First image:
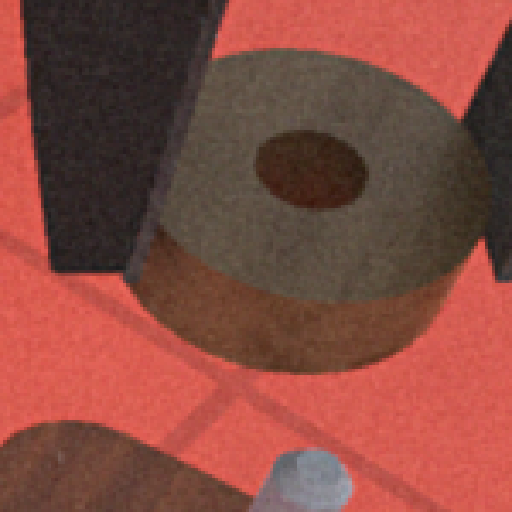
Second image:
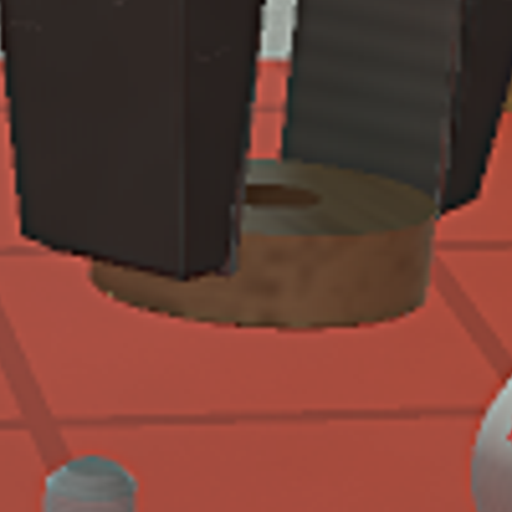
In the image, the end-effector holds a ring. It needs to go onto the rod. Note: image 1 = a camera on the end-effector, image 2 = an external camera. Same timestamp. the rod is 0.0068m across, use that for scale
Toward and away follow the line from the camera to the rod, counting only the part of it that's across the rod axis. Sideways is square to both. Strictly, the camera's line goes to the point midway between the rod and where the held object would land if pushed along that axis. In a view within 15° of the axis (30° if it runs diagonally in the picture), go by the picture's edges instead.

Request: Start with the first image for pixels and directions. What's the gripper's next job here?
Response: Swing the ring's rear end 3° right and 5° farther from the camera, pivoting on its lower end. Move the ring 10.9 mm right and 2.8 mm closer to the camera. Then push it straight on.
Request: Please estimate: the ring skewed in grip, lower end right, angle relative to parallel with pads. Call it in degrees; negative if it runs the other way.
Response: 0
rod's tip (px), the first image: (320, 466)
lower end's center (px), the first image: (278, 249)
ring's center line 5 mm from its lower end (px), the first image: (301, 193)
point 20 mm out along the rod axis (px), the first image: (440, 262)
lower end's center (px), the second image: (258, 286)
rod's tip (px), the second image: (93, 466)
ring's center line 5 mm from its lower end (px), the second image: (265, 222)
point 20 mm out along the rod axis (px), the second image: (118, 212)
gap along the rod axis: 14.2 mm
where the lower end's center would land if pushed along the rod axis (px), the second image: (240, 464)
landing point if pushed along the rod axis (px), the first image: (210, 391)
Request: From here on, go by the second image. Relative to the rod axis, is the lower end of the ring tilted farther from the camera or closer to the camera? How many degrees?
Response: closer, 5°
